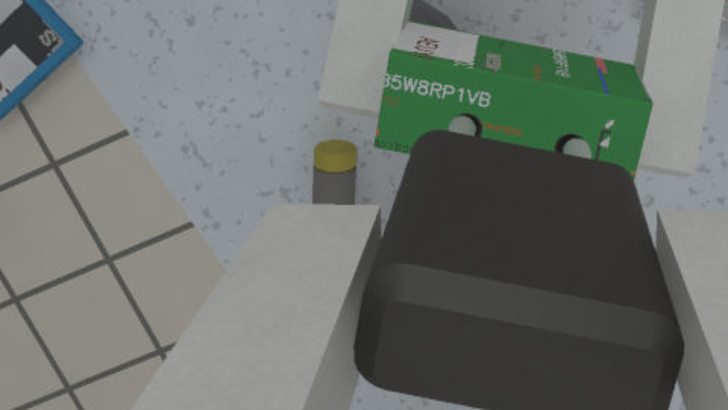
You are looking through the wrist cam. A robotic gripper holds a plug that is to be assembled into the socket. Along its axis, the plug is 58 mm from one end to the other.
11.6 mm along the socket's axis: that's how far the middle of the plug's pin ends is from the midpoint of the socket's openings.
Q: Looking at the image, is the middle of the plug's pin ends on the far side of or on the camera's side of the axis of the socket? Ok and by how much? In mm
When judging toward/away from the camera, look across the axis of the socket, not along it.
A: 4.7 mm to the camera's side
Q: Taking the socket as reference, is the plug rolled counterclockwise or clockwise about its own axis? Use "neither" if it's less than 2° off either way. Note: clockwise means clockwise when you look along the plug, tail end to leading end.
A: neither
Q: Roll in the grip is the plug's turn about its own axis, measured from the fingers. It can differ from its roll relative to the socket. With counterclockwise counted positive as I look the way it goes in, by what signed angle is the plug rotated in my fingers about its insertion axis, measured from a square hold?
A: -11°
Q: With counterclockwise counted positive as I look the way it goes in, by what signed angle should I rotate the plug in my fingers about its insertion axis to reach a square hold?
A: 11°
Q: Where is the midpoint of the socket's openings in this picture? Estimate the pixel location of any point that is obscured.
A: x=518, y=139
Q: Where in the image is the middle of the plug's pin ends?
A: x=519, y=138
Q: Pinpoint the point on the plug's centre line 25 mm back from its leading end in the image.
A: x=518, y=208
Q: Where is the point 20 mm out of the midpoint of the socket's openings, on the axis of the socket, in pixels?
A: x=517, y=187
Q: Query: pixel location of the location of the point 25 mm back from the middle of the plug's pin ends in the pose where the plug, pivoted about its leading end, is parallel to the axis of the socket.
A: x=518, y=208
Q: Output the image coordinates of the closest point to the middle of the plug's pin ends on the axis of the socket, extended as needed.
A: x=518, y=165
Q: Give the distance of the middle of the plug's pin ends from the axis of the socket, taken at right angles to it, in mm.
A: 4.7
